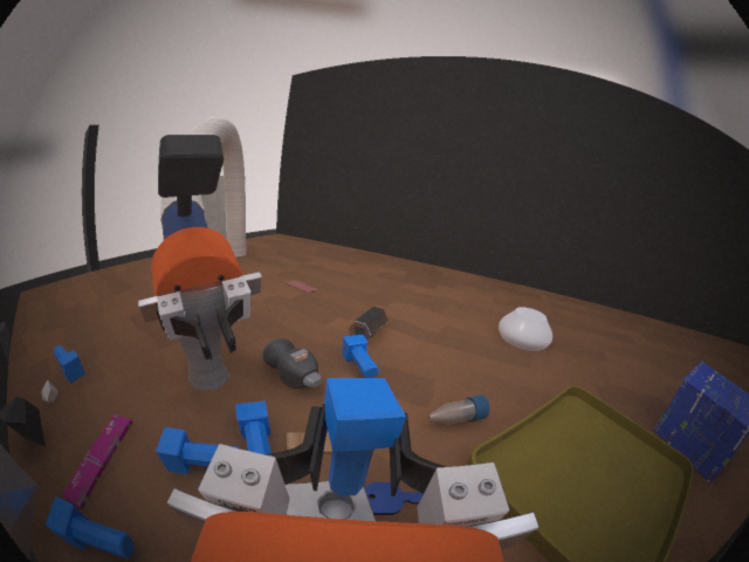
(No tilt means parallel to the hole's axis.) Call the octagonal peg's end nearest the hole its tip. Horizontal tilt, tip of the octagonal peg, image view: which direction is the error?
Left
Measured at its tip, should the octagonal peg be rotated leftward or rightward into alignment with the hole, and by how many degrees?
Rightward, 4°
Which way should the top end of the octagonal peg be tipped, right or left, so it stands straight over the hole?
It should be tipped left.
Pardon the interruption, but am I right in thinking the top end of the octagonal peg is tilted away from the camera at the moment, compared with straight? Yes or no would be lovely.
Yes
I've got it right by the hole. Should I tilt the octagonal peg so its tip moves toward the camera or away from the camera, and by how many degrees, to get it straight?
Tip away from the camera, 5°
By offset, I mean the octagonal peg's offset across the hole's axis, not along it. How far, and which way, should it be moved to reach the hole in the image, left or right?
3.3 mm left
